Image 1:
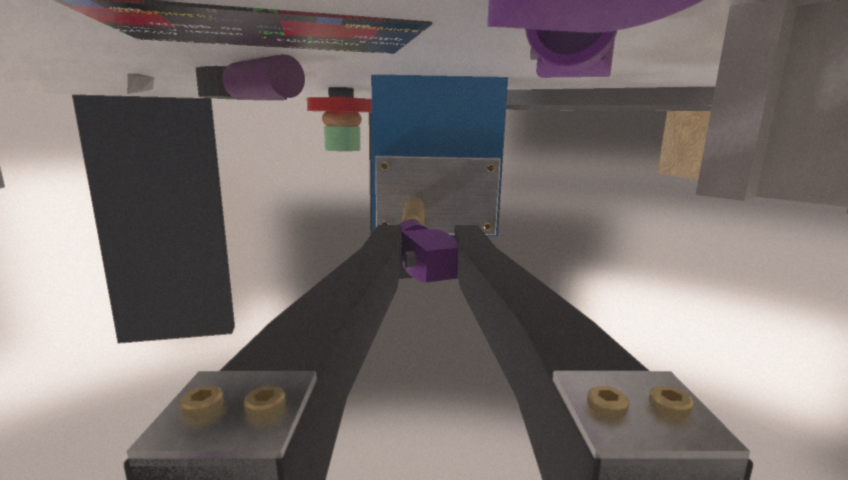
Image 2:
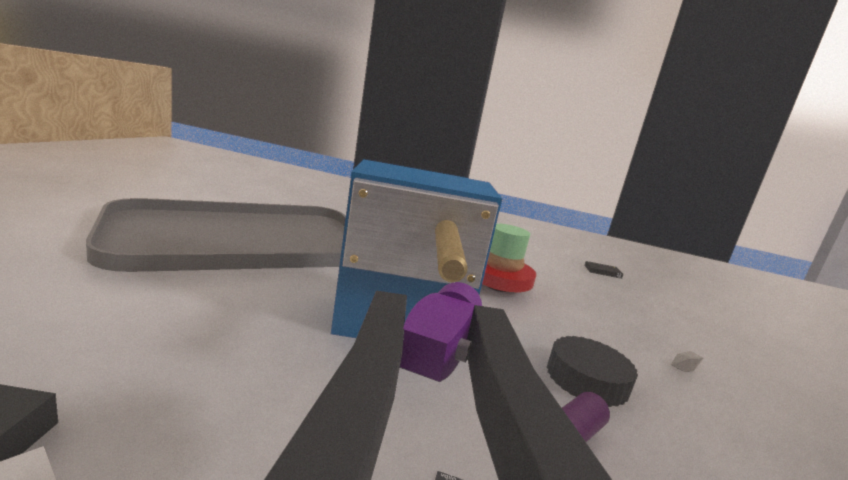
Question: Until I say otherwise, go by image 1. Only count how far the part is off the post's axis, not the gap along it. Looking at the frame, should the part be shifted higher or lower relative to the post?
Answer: Lower
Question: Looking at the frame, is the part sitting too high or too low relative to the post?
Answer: Too high
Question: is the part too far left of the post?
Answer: yes
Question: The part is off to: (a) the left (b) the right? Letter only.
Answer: a
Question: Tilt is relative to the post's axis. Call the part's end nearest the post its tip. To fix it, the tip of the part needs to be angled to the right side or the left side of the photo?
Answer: It needs to be angled to the right side.
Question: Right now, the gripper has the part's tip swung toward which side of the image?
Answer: Left
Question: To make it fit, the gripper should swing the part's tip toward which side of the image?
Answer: Right
